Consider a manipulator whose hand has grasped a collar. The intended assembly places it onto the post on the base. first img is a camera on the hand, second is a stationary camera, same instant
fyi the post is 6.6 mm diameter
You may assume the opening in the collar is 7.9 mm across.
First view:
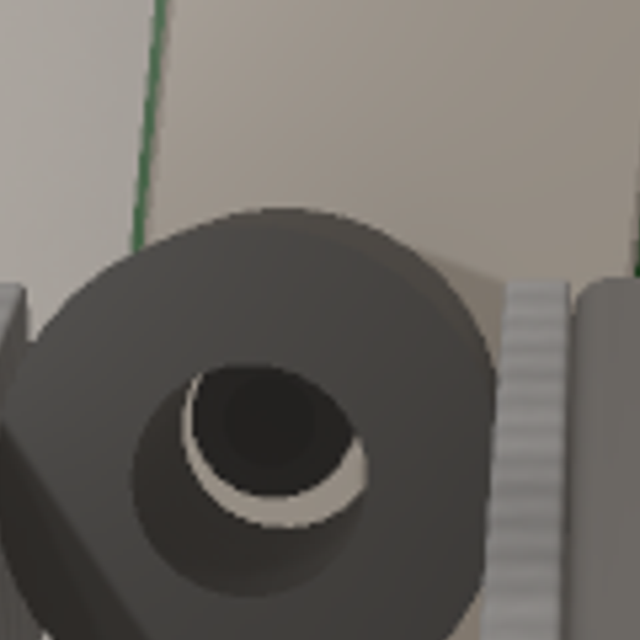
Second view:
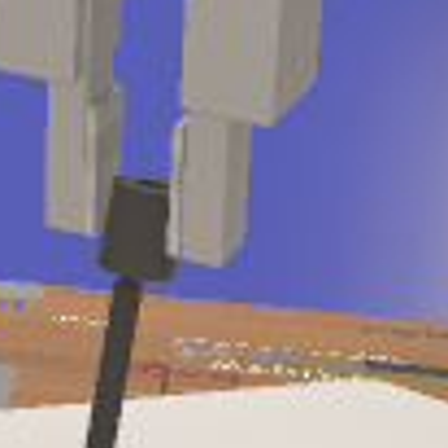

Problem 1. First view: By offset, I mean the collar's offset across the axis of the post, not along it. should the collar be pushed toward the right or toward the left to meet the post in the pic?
toward the left
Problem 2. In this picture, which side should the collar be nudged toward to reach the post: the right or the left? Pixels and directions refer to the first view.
It should be nudged toward the left.
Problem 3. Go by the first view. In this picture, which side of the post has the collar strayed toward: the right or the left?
It has strayed toward the right.
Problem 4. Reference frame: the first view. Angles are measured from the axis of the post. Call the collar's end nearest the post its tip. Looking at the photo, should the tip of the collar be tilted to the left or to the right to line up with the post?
To the right.
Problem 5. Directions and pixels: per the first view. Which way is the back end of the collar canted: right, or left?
It's canted right.
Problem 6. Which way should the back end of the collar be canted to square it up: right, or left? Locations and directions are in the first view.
It should be canted left.
